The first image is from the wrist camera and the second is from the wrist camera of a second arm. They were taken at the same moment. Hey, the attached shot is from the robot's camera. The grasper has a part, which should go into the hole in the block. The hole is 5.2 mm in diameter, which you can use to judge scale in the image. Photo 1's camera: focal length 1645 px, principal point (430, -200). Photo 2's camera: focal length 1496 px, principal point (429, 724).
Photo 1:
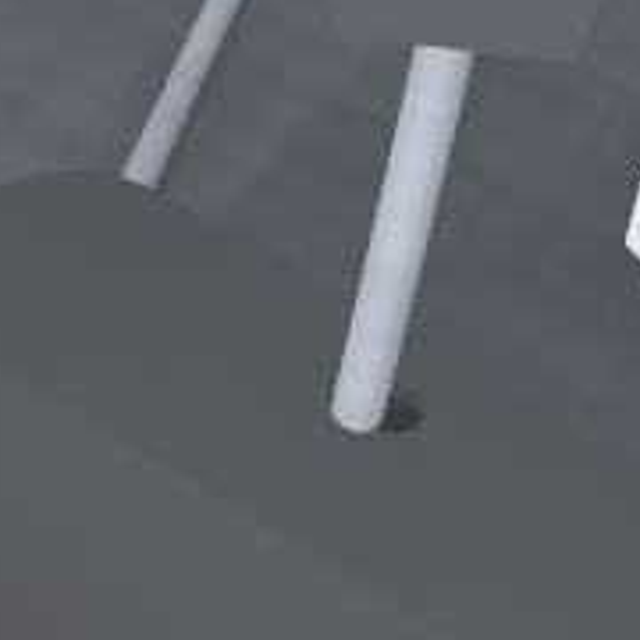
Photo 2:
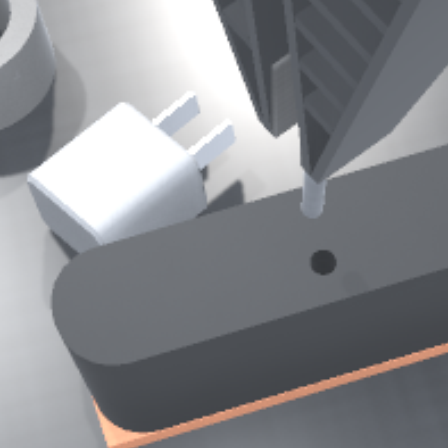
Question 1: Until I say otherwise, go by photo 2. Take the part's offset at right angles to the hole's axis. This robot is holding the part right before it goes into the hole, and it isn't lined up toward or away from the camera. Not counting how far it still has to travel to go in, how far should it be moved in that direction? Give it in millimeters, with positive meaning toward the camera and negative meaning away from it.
+8 mm
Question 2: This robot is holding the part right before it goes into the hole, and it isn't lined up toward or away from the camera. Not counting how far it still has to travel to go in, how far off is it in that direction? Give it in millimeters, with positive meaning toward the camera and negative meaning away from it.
-8 mm
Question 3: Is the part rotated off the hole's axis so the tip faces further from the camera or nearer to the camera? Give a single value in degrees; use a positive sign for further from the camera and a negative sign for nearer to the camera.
5.2
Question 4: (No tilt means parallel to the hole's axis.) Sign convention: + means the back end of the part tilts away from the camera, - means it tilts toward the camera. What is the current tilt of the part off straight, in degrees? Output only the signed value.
-5.2
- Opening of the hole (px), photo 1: (394, 407)
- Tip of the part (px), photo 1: (357, 411)
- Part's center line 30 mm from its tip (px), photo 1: (431, 106)
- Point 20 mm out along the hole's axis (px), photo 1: (436, 243)
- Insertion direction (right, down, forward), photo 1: [-0.18, 0.85, 0.50]
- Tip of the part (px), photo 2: (312, 207)
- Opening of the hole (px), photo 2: (323, 262)
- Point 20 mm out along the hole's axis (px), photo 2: (320, 216)
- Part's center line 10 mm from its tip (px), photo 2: (314, 187)
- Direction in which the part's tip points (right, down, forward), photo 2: [-0.11, 0.03, 0.99]
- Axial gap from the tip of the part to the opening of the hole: 7 mm
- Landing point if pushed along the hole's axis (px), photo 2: (313, 224)
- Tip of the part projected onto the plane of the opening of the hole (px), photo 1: (343, 469)
